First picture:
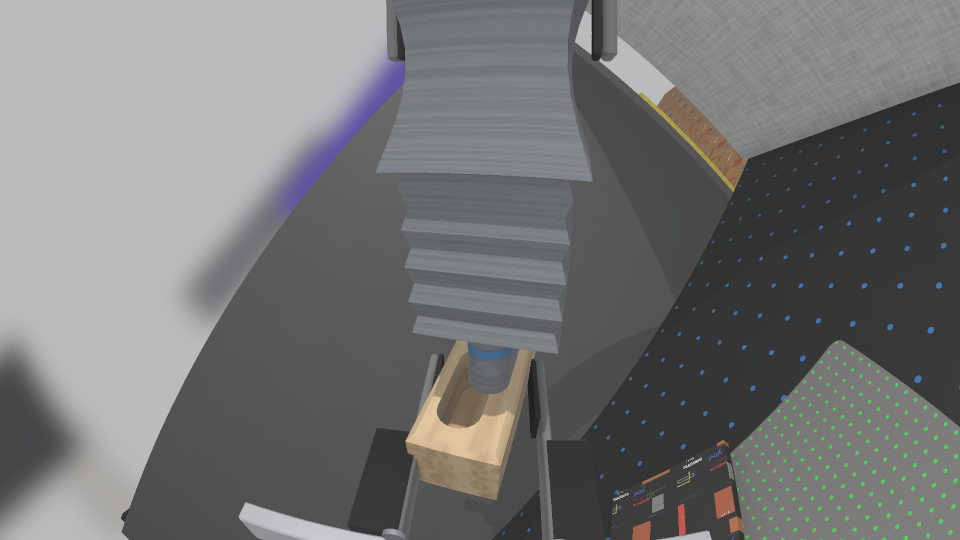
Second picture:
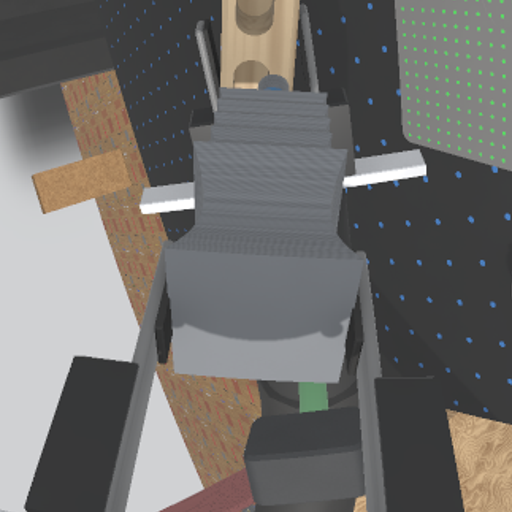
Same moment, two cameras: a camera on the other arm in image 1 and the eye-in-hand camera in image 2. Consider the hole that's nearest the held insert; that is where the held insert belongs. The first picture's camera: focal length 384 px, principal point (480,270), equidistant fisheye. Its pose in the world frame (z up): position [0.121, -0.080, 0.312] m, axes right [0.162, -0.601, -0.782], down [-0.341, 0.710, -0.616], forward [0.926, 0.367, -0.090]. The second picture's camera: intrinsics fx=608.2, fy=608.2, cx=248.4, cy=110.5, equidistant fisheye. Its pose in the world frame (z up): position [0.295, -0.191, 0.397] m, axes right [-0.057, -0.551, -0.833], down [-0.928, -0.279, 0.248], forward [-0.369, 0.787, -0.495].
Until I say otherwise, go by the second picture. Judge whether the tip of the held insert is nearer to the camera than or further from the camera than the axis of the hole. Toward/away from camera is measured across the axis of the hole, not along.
Nearer
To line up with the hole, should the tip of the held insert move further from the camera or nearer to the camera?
Further
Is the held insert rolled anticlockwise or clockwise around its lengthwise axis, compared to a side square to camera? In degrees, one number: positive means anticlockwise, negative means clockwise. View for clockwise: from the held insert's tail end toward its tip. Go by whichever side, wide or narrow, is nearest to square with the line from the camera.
0
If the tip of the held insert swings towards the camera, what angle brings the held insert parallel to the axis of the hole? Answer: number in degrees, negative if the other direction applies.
+3
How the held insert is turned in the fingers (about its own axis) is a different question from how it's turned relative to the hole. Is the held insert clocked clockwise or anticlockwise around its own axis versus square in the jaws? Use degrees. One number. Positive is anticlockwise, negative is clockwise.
0
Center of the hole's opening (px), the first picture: (470,385)
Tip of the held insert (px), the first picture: (498,358)
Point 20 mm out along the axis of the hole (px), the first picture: (470,336)
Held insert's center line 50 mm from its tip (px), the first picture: (500,185)
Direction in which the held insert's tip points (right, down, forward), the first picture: [0.01, 0.90, 0.44]
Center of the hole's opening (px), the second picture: (250,101)
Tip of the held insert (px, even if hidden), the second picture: (272,113)
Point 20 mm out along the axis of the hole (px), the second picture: (250,130)
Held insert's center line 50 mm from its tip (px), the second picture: (267,195)
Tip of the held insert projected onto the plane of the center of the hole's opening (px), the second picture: (271,96)
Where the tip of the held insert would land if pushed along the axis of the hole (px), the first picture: (496,385)
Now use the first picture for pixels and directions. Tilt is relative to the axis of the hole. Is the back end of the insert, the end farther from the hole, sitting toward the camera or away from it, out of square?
Away from it
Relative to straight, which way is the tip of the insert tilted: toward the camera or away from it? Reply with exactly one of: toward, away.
toward
